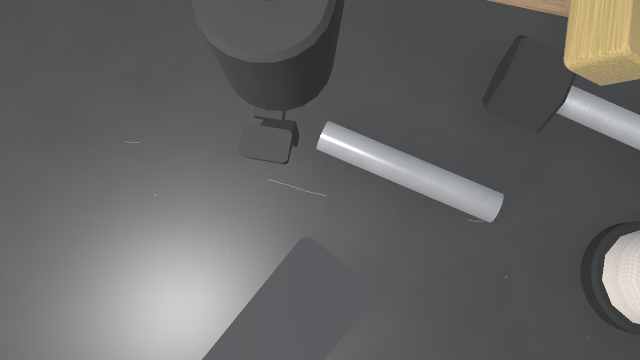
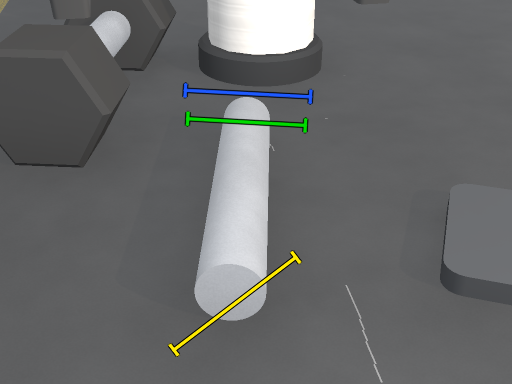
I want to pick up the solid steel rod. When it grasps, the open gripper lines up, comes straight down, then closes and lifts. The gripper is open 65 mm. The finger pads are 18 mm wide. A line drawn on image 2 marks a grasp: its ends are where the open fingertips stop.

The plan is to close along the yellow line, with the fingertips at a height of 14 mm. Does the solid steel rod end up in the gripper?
No
